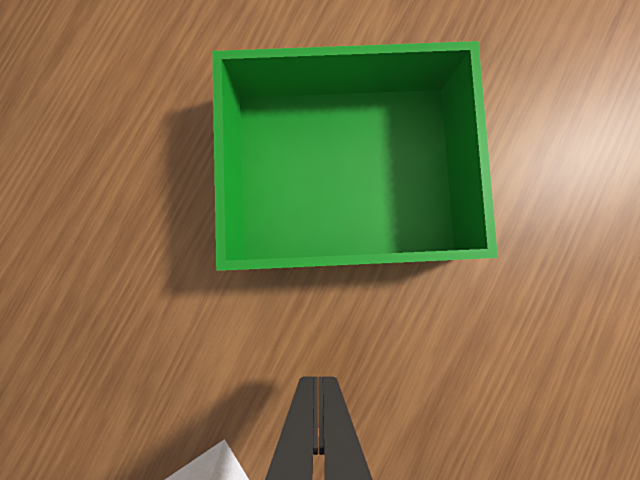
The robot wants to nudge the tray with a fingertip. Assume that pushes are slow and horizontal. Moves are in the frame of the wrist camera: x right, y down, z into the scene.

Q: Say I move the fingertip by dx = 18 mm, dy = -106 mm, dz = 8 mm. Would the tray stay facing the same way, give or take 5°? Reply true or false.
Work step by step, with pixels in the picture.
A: The push goes from (318, 379) to (356, 140).
In the picture, it goes mostly up.
The center of mass is at (346, 168). Projected to the push's height, it's at (349, 158).
The push's line passes through the center of mass.
Pushing up, through the center of mass, slides it with almost no turn.
Answer: true

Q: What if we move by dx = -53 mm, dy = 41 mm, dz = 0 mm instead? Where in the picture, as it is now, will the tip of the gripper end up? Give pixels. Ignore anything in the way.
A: (195, 474)

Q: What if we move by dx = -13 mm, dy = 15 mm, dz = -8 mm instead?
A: (285, 425)

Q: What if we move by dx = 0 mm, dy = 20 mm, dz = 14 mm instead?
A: (318, 407)

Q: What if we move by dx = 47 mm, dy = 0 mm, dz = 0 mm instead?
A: (426, 379)
